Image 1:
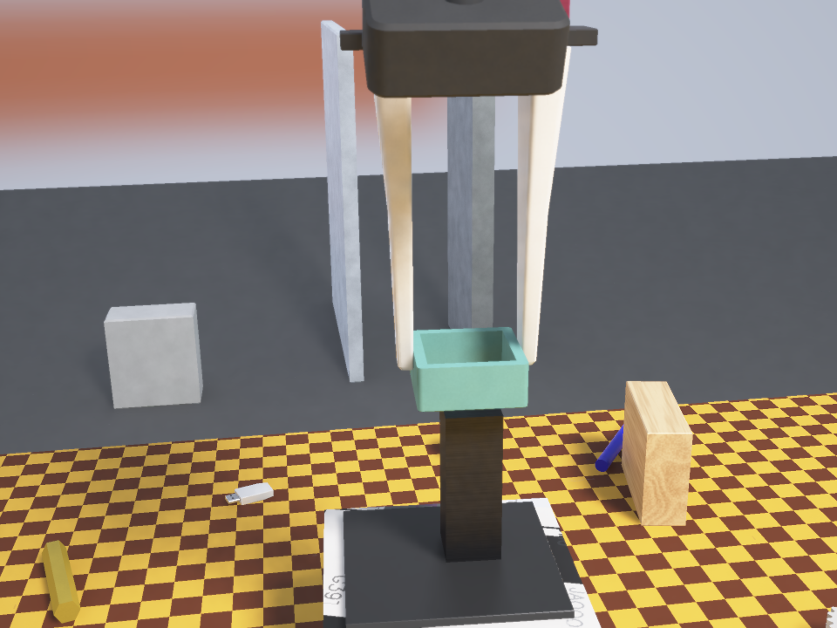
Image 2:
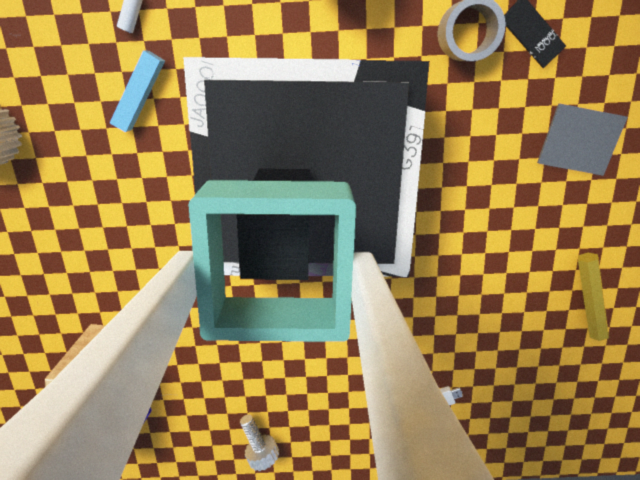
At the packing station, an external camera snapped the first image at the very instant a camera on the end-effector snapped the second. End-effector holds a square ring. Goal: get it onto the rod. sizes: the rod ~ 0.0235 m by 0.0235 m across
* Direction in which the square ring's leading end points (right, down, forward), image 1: [0.01, 0.95, 0.32]
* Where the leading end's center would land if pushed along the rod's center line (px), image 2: (280, 237)
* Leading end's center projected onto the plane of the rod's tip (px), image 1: (466, 409)

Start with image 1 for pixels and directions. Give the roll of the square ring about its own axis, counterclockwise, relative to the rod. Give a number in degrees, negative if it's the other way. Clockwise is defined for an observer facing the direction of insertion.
0

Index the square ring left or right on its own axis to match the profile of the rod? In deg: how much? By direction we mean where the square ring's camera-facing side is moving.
0°
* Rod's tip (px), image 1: (470, 405)
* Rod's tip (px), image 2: (273, 248)
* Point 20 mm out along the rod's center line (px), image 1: (470, 360)
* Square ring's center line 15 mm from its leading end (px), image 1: (466, 353)

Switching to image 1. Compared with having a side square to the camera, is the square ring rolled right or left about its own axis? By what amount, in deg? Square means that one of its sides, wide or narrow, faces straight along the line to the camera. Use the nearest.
Right, 7°
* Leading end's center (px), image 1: (466, 388)
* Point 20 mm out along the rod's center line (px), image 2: (268, 274)
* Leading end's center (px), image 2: (278, 248)

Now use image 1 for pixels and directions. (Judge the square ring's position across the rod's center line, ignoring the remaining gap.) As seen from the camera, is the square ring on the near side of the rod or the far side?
near
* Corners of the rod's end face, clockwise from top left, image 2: (236, 214), (309, 215), (308, 280), (239, 279)
